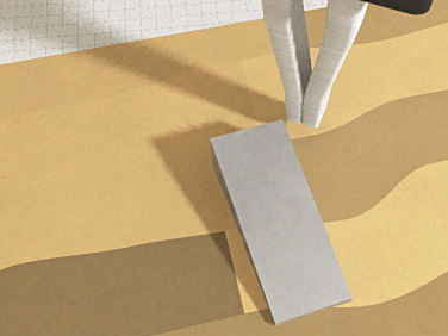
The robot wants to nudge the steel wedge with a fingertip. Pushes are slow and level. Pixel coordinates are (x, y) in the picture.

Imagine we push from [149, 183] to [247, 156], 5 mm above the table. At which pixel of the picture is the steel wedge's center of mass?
[270, 201]

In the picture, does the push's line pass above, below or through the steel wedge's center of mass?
Above it

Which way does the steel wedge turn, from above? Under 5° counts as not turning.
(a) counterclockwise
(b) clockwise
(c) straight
b
